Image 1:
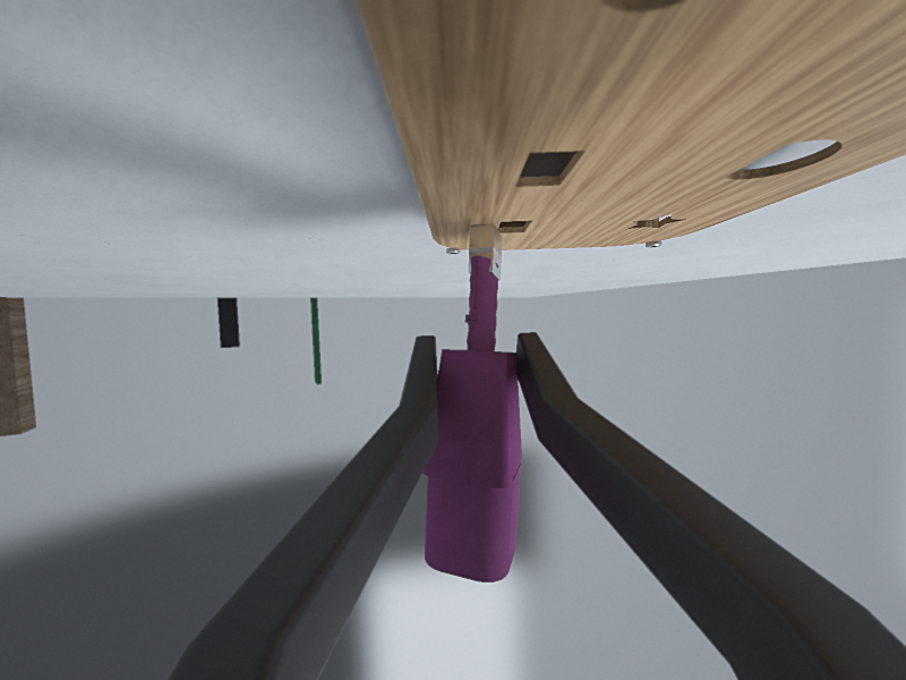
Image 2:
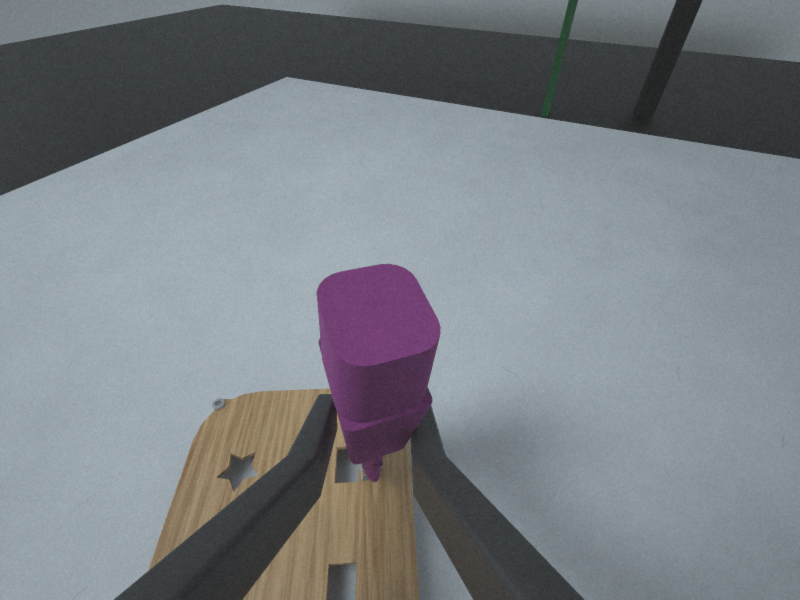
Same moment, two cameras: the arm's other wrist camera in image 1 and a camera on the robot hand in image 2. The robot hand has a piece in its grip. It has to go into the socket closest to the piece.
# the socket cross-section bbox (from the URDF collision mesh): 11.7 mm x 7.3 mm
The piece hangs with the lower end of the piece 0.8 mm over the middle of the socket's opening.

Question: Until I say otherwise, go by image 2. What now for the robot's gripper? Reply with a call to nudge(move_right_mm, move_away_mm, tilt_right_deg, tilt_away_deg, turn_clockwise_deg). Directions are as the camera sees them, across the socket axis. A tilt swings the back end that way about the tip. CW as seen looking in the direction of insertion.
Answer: nudge(-6.3, 1.6, -4, 5, 17)
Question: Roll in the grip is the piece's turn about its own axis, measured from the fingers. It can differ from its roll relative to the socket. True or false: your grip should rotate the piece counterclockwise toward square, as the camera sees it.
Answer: False
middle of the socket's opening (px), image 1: [513, 227]
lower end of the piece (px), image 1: [487, 231]
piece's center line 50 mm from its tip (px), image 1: [477, 433]
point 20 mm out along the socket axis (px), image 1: [514, 308]
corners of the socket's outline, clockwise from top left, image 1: [501, 221], [532, 220], [523, 232], [496, 233]
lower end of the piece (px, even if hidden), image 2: [366, 463]
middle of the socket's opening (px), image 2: [347, 463]
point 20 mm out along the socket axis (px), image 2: [341, 434]
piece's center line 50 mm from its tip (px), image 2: [372, 386]
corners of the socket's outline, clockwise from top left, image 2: [337, 447], [358, 446], [357, 481], [334, 482]
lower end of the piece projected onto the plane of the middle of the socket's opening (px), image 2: [366, 464]
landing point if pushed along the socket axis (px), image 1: [487, 228]
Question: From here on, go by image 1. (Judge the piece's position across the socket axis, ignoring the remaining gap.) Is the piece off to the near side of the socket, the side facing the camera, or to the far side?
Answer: near
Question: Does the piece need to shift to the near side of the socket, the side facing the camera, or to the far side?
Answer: far
